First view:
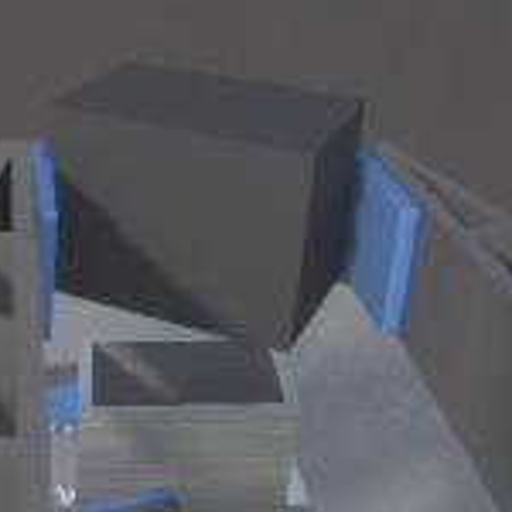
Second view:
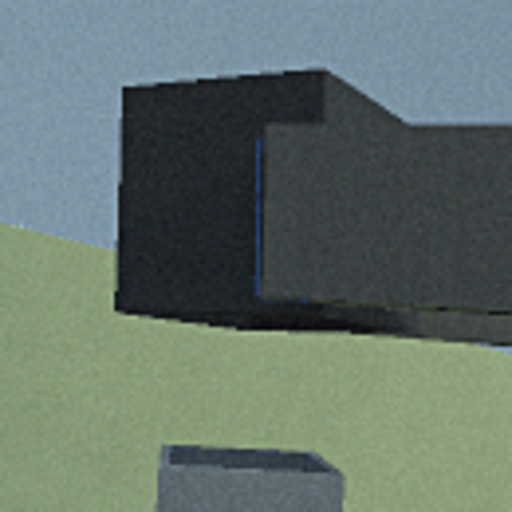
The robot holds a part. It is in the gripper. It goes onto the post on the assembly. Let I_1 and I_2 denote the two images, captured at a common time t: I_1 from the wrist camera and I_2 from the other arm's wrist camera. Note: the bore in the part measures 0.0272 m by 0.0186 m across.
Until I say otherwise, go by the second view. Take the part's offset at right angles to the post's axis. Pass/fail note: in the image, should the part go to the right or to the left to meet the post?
To the left
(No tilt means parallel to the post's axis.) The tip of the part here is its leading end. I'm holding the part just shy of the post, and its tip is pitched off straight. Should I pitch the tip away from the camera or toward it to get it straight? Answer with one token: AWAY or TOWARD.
AWAY
